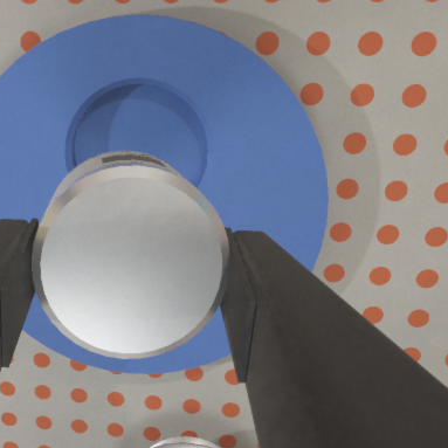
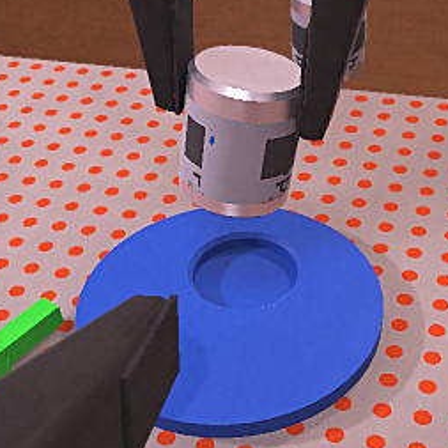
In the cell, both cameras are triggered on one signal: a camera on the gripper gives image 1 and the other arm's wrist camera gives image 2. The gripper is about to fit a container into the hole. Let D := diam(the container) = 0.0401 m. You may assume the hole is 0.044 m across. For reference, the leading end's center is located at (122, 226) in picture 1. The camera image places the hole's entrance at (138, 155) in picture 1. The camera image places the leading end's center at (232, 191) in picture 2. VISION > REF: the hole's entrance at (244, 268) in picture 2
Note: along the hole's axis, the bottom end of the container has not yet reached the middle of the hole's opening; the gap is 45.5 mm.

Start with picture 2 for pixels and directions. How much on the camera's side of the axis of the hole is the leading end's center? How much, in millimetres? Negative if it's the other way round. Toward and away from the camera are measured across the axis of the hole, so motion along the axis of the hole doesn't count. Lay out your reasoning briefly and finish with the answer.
Picture 2: leading end at (232, 191), hole at (244, 268)
Picture 1: leading end at (122, 226), hole at (138, 155)
Let g be the gap along the axis, d the offset away from picture 2's camera, and s the offset to the right in picture 2
s ≈ -2.1 mm
In picture 2 it looks 28.3 mm out along the axis: 0.74 g + 0.67 d = 28.3
In picture 1 it looks 18.6 mm out along the axis: 0.25 g - 0.75 d - 0.62 s = 18.6
Solving: g = 45.4 mm, d = -7.9 mm
=> +7.9
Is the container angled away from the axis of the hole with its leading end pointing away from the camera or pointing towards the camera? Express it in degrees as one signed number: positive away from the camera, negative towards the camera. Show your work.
Leading end at (232, 191)
30 mm back along its center line: (243, 114)
If it were straight, that would be at (226, 118)
The difference has a component of 4.9 px away from the camera
At about 1.63 px/mm, that's 4.9 / 1.63 = 3.0 mm
Its tail end leans asin(3.0 / 30) = 6° that way, so its leading end points towards the camera
=> -6
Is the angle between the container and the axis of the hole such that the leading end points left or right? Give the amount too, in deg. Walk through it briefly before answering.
Leading end at (232, 191)
30 mm back along its center line: (243, 114)
If it were straight, that would be at (226, 118)
The difference has a component of 17.0 px right
At about 2.95 px/mm, that's 17.0 / 2.95 = 5.8 mm
Its tail end leans asin(5.8 / 30) = 11° that way, so its leading end points left
=> 11° left
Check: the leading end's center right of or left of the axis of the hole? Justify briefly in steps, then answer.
Leading end at (232, 191), hole at (244, 268)
Gap along the axis ≈ 45.5 mm
Pushed straight in, it lands at (240, 282)
Its miss has a component of 5.2 px left
Scale that way ≈ 2.42 px/mm
Offset = 5.2 / 2.42 = 2.1 mm
=> Left
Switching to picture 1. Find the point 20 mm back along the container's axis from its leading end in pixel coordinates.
(125, 241)
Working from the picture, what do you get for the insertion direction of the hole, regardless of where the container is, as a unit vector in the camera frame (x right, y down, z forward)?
[0.18, -0.40, 0.90]
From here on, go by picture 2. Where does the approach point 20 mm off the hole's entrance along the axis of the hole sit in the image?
(241, 231)
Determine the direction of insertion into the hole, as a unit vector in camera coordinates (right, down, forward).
[0.04, 0.65, 0.76]
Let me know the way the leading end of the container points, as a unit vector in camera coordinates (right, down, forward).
[-0.14, 0.72, 0.68]
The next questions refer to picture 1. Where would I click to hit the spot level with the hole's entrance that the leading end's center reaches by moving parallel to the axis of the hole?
(139, 180)
